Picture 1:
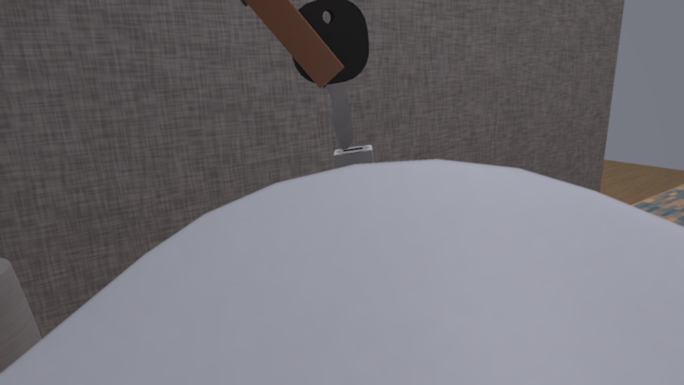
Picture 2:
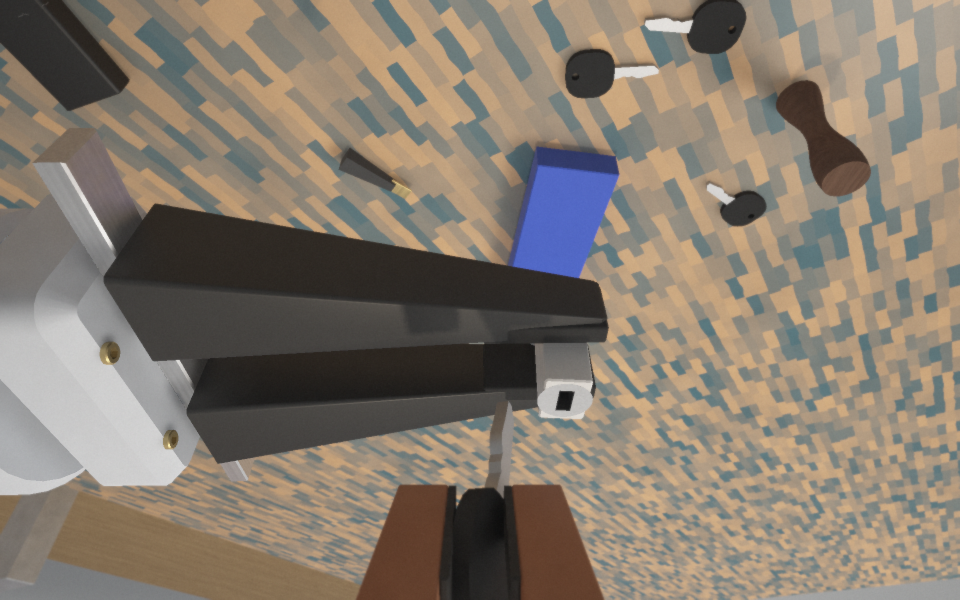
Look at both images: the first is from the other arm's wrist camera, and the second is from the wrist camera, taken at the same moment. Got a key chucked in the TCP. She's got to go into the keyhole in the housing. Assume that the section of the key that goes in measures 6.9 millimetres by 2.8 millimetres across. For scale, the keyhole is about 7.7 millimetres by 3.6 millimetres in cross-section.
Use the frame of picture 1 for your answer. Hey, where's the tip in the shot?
(343, 148)
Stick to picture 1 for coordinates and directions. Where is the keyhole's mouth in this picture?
(352, 149)
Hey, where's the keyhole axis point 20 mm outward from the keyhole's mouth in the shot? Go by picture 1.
(345, 97)
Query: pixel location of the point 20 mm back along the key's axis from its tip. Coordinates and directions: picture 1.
(336, 91)
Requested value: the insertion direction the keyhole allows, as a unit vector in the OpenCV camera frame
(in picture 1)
[0.15, 0.95, 0.26]
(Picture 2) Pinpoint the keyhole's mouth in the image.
(564, 400)
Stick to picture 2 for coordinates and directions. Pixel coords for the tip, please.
(504, 404)
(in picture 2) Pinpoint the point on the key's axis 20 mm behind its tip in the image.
(496, 486)
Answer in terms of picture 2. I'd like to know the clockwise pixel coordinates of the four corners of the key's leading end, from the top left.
(497, 402), (508, 400), (511, 406), (500, 407)
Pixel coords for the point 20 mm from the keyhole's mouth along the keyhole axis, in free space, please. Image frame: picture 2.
(572, 479)
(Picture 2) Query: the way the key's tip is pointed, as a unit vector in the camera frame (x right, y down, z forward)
[0.11, -0.71, 0.70]
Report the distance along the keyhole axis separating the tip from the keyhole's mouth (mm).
3.5
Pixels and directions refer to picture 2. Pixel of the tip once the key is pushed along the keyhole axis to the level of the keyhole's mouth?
(504, 391)
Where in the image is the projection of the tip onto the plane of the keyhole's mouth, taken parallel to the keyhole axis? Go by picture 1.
(345, 157)
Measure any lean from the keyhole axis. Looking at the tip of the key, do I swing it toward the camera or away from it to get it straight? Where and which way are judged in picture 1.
Toward
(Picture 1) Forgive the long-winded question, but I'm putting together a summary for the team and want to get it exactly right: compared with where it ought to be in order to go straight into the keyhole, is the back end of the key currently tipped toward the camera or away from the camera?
Toward
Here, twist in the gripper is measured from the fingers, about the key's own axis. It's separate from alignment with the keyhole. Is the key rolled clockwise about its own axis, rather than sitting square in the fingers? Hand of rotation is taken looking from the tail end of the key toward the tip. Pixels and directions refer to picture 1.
no
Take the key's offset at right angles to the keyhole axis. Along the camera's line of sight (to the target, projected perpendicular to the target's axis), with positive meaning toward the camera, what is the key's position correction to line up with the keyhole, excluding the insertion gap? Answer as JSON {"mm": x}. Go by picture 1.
{"mm": -14.2}
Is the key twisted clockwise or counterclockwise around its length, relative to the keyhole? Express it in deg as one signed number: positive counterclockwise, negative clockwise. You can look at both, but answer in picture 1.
23
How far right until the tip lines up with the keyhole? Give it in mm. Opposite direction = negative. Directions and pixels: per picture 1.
3.2
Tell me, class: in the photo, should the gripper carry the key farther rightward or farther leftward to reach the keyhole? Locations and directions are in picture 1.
It should carry it farther rightward.
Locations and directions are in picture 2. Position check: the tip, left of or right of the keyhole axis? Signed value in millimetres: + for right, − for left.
-13.9
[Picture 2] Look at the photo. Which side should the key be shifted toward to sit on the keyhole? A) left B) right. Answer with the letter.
B
